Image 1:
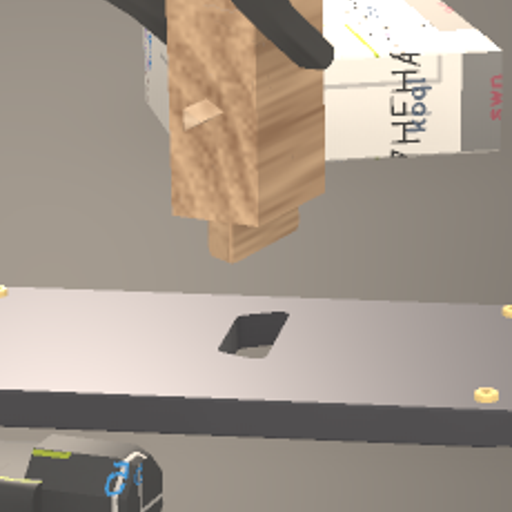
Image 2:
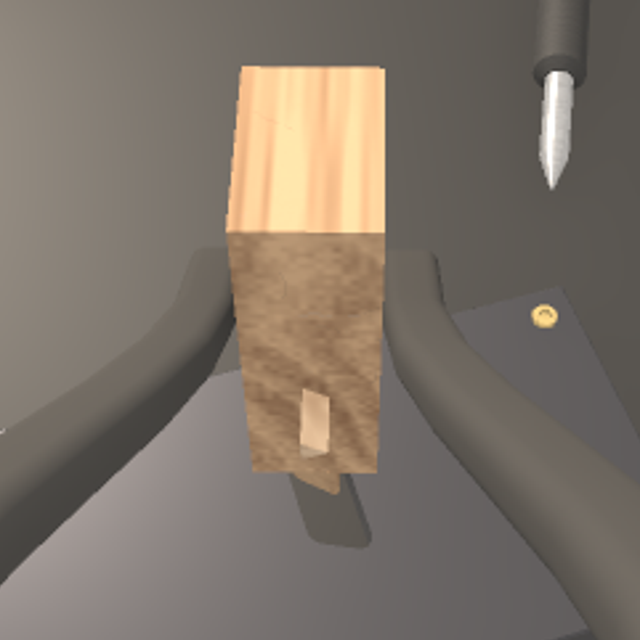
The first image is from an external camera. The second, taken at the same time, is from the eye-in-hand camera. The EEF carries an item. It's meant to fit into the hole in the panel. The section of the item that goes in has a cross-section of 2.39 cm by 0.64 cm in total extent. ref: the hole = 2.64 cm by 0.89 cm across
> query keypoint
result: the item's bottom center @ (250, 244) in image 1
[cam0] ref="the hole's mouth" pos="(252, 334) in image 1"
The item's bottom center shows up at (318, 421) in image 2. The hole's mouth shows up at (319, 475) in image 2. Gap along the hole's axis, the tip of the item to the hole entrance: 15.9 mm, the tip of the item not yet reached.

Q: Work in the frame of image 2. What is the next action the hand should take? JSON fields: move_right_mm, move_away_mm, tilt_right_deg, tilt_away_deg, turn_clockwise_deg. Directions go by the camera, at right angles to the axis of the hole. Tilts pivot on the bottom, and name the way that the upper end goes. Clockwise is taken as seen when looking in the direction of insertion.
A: {"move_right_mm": 0.0, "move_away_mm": 0.3, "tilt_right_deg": 0, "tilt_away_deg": 0, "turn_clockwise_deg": -18}
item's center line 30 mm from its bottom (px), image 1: (247, 67)
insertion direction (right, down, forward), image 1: [0.00, 0.93, 0.37]
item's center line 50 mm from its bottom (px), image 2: (311, 186)
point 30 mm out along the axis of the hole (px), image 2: (316, 363)
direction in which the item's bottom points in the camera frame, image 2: [0.00, 0.63, 0.78]
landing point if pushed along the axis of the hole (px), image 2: (320, 476)
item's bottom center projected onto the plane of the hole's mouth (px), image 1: (252, 334)
